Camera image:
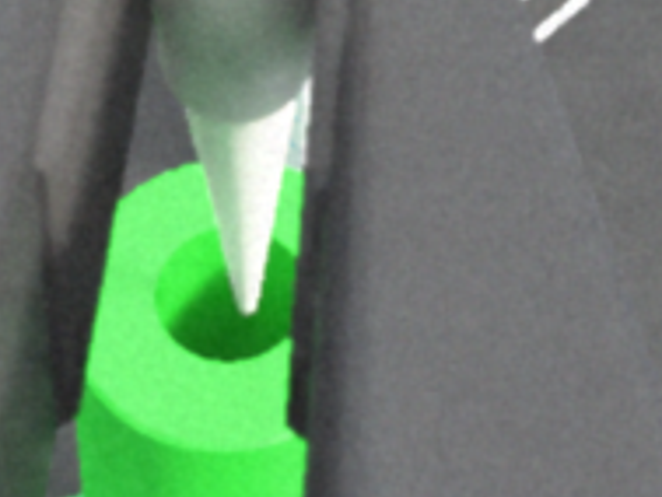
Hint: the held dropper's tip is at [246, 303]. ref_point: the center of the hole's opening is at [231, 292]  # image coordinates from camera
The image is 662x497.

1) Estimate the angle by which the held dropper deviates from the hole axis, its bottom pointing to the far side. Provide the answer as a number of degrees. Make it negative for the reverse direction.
17

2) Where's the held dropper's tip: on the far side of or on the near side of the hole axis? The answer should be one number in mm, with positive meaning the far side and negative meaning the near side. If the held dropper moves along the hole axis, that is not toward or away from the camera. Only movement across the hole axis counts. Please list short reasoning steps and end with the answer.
Bottom at [246, 303], hole at [231, 292]
Gap along the axis ≈ 1.5 mm
Pushed straight in, it lands at [246, 314]
Its miss has a component of 21.6 px to the near side
Scale that way ≈ 11.37 px/mm
Offset = 21.6 / 11.37 = 1.9 mm
So: -1.9

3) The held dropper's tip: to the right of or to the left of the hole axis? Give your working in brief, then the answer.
Bottom at [246, 303], hole at [231, 292]
Gap along the axis ≈ 1.5 mm
Pushed straight in, it lands at [246, 314]
Its miss has a component of 15.3 px right
Scale that way ≈ 12.6 px/mm
Offset = 15.3 / 12.6 = 1.2 mm
So: right

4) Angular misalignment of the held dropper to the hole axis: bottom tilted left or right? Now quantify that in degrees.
right, 1°

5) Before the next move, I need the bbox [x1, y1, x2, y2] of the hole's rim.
[155, 226, 307, 363]

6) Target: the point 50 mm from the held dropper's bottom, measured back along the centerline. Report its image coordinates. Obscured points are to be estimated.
[239, 74]

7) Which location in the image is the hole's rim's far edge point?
[233, 226]
